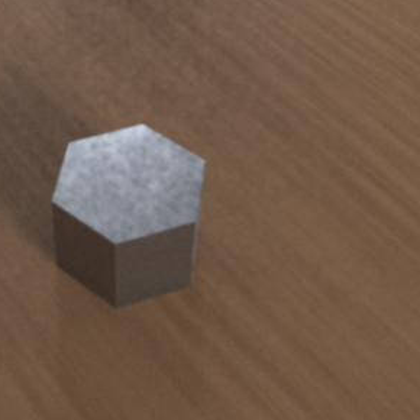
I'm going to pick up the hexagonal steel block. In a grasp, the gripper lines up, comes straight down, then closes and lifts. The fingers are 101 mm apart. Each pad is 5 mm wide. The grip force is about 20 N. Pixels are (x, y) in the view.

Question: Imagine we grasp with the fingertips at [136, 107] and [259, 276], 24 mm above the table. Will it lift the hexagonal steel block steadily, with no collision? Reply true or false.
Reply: false
